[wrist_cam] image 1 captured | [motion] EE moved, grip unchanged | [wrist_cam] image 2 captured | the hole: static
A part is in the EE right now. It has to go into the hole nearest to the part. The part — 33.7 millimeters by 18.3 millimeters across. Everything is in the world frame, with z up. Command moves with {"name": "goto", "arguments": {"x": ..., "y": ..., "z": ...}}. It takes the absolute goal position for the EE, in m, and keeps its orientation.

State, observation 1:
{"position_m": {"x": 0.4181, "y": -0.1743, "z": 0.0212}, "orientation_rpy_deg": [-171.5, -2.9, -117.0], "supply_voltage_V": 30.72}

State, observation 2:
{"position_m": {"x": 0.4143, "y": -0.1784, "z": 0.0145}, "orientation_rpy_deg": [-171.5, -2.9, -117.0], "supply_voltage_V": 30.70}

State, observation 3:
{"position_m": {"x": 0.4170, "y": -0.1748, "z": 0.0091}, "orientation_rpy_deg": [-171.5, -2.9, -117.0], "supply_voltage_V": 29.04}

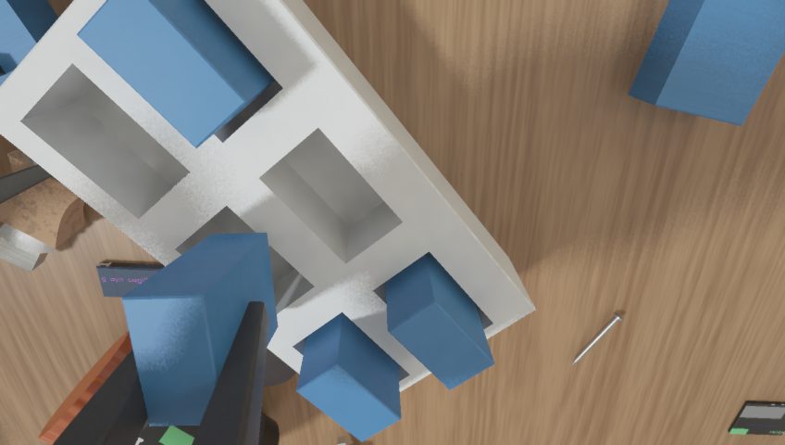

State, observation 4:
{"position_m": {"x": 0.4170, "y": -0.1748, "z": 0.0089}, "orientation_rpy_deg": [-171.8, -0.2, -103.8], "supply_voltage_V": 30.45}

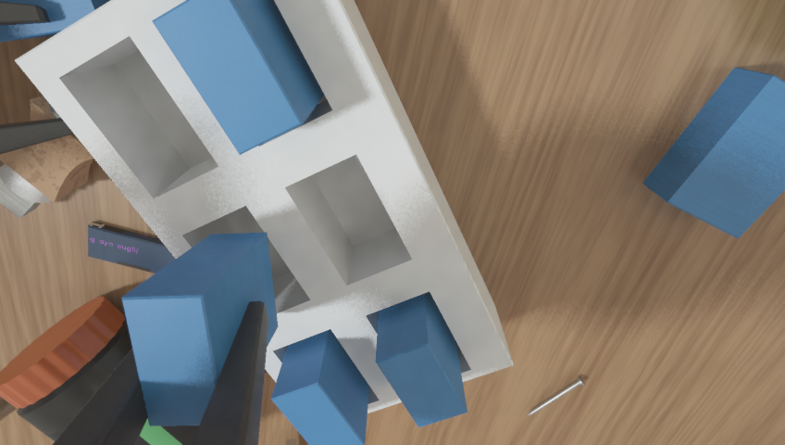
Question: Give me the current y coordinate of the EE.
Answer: -0.1748 m
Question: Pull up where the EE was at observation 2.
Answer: {"x": 0.4143, "y": -0.1784, "z": 0.0145}
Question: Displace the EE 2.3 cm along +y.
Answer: {"name": "goto", "arguments": {"x": 0.4170, "y": -0.1518, "z": 0.0089}}
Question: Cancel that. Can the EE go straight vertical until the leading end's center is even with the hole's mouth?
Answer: {"name": "goto", "arguments": {"x": 0.4170, "y": -0.1748, "z": 0.0054}}
